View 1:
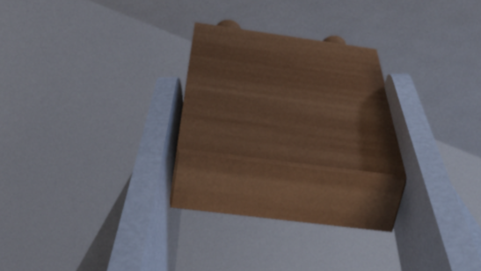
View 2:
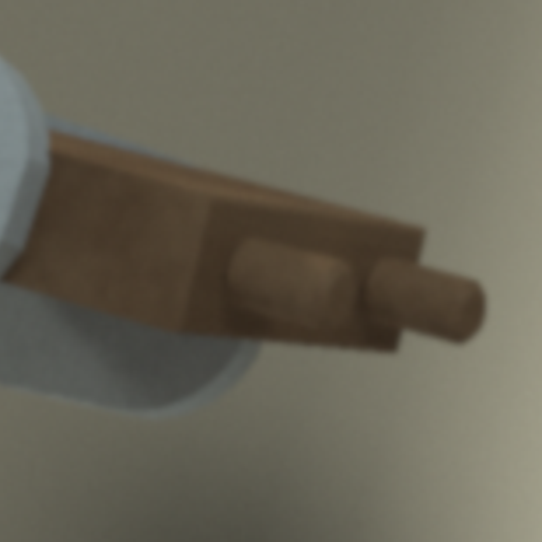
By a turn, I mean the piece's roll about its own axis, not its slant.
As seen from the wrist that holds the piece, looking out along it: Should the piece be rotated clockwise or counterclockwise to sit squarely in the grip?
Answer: Counterclockwise
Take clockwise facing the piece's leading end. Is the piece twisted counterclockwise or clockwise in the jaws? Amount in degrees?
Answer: Counterclockwise, 10 degrees
